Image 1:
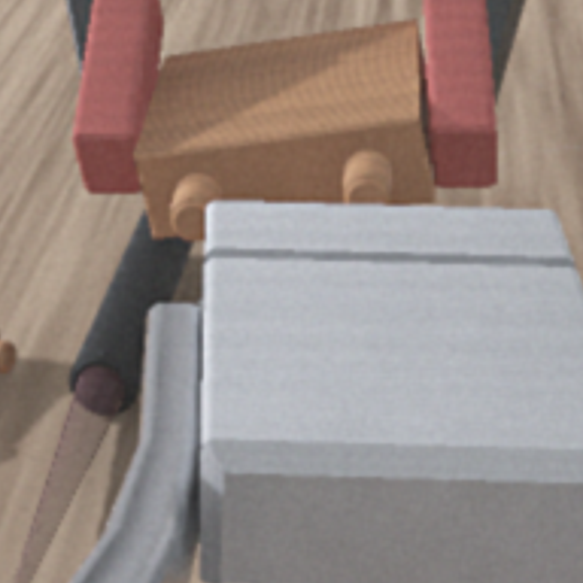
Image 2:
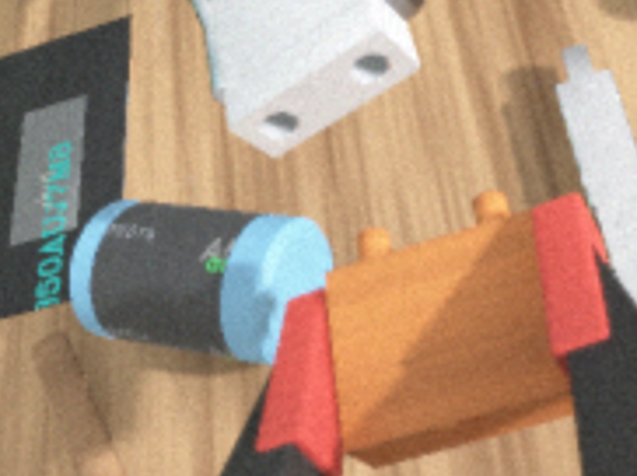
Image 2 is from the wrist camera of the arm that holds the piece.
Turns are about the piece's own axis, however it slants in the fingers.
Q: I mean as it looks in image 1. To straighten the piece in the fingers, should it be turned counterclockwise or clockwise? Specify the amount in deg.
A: clockwise, 7.2°
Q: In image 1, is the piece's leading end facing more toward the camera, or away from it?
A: toward
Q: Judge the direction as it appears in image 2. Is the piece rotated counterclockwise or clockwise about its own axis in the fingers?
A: clockwise
